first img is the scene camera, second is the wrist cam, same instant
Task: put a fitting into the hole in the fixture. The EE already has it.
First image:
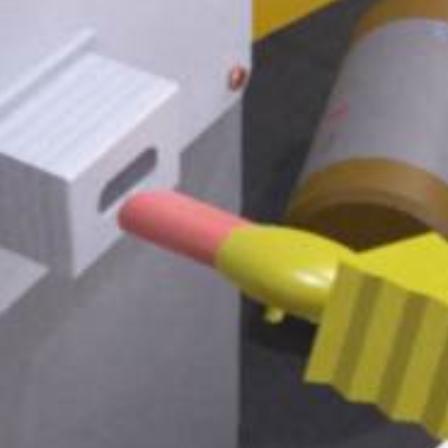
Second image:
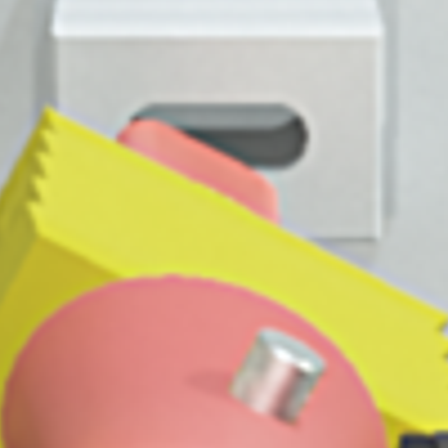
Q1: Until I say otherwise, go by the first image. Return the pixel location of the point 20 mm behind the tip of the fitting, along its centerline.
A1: [281, 265]
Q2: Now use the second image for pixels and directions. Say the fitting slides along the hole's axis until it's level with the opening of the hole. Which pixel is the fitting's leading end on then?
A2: [195, 163]
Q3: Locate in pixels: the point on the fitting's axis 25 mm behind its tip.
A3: [195, 277]
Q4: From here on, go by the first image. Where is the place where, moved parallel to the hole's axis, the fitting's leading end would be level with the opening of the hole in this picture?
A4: [121, 200]
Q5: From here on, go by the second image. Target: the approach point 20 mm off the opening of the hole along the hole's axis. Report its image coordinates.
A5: [219, 212]
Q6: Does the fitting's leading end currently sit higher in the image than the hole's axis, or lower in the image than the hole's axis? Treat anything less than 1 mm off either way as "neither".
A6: Lower
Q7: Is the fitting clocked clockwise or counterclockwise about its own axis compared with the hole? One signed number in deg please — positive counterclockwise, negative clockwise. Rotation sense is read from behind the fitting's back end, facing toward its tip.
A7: -28
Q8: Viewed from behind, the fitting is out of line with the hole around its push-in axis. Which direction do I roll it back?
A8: Counterclockwise
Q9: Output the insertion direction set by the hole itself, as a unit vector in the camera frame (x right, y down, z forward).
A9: [-0.01, -0.18, 0.98]
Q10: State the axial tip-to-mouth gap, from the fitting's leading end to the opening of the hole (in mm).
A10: 3
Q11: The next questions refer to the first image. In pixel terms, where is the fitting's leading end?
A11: [143, 208]
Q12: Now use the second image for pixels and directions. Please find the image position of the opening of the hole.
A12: [217, 137]
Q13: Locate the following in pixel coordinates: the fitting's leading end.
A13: [195, 175]
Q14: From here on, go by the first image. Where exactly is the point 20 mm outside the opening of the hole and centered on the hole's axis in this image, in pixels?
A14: [265, 236]
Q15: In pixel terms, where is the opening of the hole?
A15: [128, 181]
